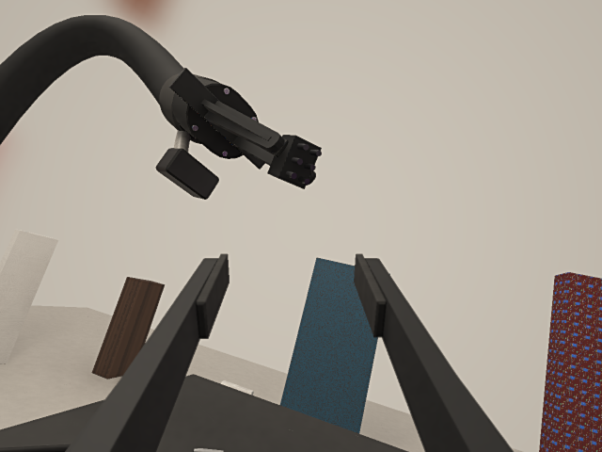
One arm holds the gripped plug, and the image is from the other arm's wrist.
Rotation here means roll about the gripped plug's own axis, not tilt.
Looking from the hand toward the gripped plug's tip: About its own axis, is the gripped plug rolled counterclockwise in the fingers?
No
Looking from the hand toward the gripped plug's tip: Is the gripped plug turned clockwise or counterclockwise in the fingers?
Clockwise
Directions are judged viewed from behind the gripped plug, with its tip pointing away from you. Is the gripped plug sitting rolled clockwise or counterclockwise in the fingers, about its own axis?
Clockwise
